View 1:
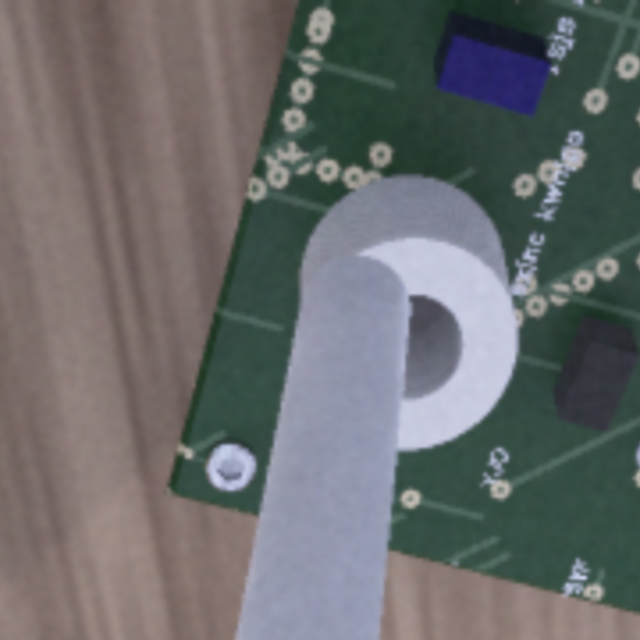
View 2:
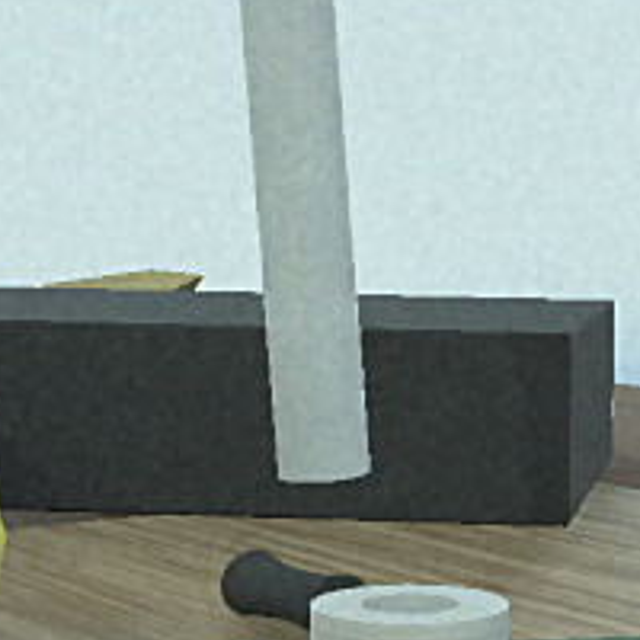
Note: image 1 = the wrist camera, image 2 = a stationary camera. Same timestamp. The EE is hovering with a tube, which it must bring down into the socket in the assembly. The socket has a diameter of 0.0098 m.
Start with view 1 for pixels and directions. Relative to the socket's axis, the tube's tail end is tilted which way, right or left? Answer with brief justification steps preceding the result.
Leading end at (355, 310)
30 mm back along its center line: (330, 481)
If it were straight, that would be at (364, 481)
The difference has a component of 33.5 px left
At about 14.09 px/mm, that's 33.5 / 14.09 = 2.4 mm
Its tail end leans asin(2.4 / 30) = 5° that way, so its leading end points right
Final answer: left

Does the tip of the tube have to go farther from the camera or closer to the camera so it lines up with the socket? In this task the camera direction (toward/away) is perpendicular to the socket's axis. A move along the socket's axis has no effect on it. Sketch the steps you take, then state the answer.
View 1: leading end at (355, 310), socket at (408, 348)
View 2: leading end at (324, 473), socket at (410, 603)
Let g be the gap along the axis, d the offset away from view 1's camera, and s the offset to the right in view 1
s ≈ -4.3 mm
In view 1 it looks -3.5 mm out along the axis: 0.4 g + 0.92 d + 0.03 s = -3.5
In view 2 it looks 12.9 mm out along the axis: 0.98 g - 0.17 d + 0.11 s = 12.9
Solving: g = 12.1 mm, d = -8.9 mm
Final answer: farther

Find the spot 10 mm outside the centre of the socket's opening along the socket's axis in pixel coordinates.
(413, 397)

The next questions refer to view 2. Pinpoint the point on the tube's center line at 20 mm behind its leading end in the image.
(308, 271)

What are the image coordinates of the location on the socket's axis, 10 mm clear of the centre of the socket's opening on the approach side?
(410, 502)

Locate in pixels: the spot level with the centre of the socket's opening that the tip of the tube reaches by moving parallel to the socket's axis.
(325, 593)

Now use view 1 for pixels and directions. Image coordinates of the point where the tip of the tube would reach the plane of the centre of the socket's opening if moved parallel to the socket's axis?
(352, 253)

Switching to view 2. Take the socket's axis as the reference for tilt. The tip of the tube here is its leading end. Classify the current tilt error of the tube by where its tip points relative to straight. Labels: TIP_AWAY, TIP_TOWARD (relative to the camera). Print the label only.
TIP_AWAY

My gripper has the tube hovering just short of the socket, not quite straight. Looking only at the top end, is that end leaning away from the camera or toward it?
Toward the camera.
